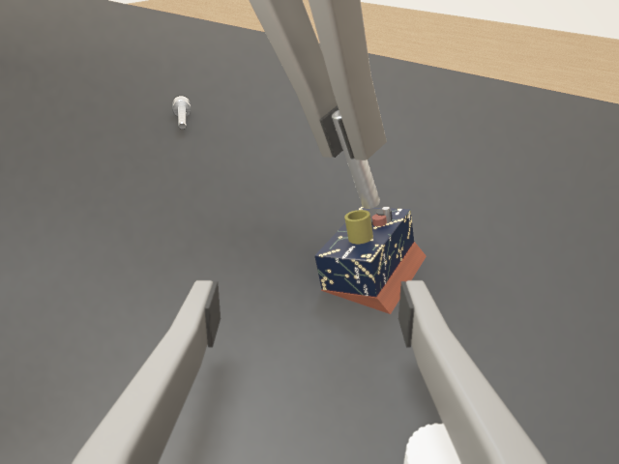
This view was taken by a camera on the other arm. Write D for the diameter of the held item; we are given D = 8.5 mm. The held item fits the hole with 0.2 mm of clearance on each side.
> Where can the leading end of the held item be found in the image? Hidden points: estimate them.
[371, 203]
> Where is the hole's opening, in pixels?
[357, 215]
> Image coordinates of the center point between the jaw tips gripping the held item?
[353, 148]
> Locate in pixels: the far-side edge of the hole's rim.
[356, 211]
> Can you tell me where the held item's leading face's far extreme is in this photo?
[370, 198]
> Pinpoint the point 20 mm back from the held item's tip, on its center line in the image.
[358, 166]
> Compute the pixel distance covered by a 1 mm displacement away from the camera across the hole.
0.9
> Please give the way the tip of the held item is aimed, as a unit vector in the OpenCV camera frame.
[0.33, 0.79, 0.52]
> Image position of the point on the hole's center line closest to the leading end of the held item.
[356, 208]
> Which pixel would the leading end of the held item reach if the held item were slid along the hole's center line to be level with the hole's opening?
[372, 210]
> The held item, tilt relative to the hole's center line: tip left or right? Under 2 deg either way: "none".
right
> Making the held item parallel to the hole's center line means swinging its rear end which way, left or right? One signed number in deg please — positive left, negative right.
-8.5
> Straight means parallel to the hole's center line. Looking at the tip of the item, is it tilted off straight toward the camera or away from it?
Away
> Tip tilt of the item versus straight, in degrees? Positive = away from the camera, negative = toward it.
+7.3°
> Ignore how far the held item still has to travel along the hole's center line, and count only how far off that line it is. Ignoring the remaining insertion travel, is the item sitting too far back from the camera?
Yes.
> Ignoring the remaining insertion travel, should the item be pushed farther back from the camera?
No.
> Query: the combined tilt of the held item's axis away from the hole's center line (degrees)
11.2 deg
